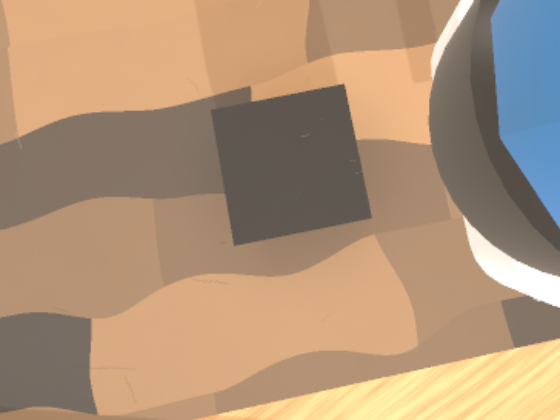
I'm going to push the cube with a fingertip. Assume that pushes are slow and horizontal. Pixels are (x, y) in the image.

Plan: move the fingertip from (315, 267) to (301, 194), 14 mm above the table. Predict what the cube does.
It slides along with almost no turn.
